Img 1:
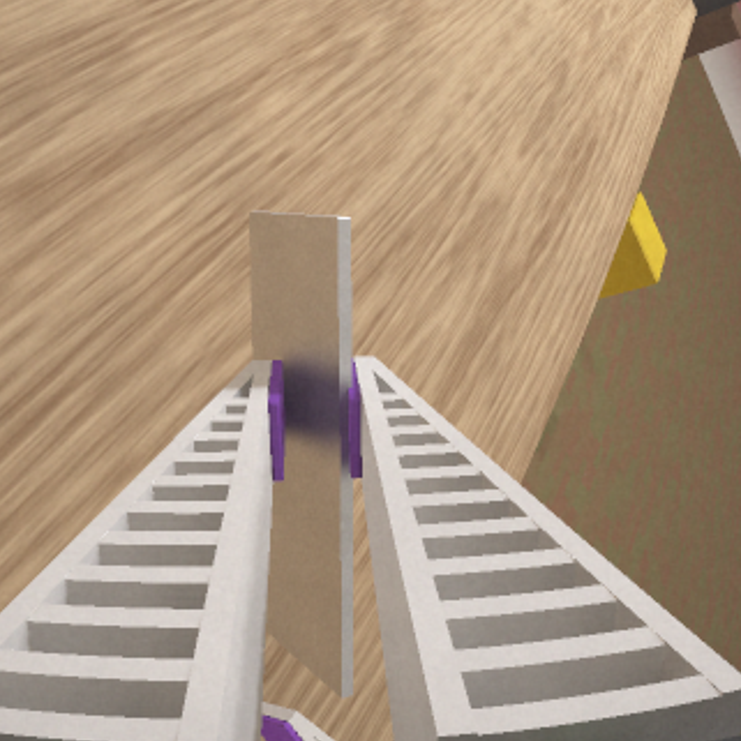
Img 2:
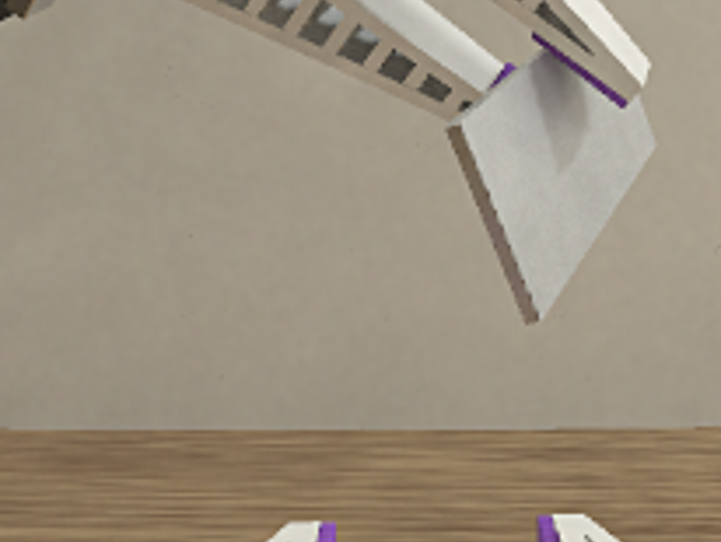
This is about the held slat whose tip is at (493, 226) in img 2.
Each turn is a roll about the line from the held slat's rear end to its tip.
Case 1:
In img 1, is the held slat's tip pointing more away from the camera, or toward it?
Away

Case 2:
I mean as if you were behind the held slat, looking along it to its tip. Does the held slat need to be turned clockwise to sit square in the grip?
Yes

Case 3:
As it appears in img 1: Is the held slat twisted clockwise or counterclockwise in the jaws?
Counterclockwise
